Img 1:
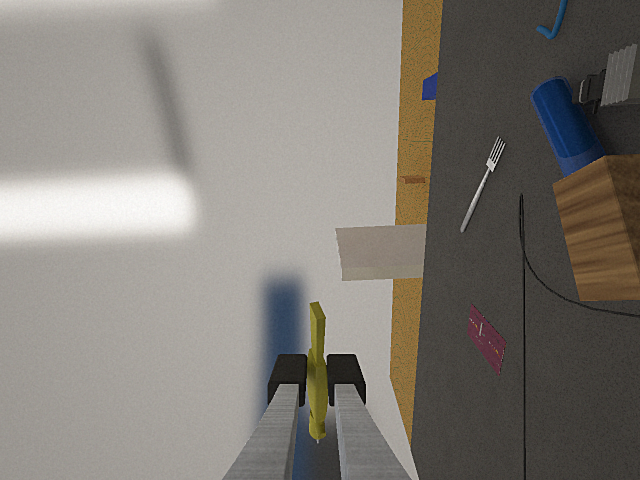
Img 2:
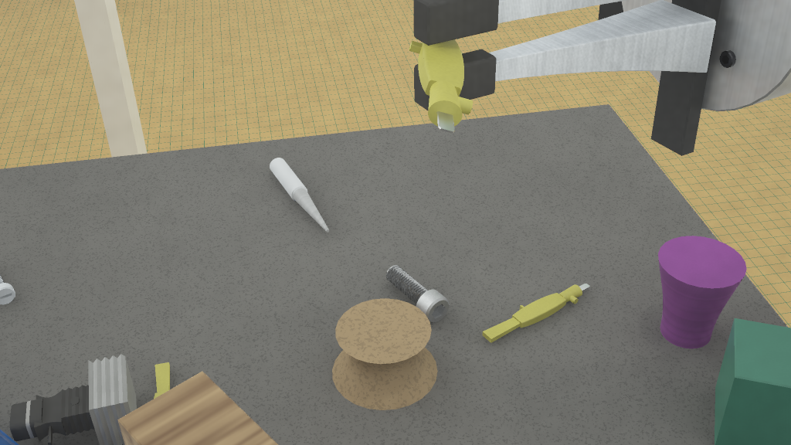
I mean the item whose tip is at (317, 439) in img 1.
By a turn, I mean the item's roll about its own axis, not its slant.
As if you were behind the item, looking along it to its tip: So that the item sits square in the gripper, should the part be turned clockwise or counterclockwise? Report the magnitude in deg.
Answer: clockwise, 17.5°
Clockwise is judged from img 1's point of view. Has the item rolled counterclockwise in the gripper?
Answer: yes
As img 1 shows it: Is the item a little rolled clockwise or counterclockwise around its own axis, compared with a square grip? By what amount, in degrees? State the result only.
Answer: counterclockwise, 17.5°
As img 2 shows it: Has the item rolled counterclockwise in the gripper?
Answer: no
